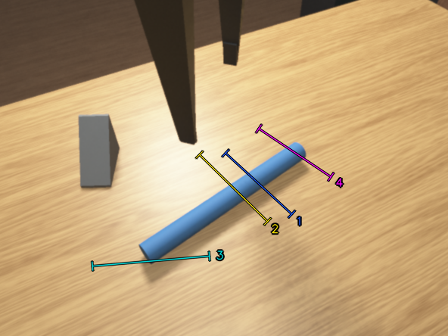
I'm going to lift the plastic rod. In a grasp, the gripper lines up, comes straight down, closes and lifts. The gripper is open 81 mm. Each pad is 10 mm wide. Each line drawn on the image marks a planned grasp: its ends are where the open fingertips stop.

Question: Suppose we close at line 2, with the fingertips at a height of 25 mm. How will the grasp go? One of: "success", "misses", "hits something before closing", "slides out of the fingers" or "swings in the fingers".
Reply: misses
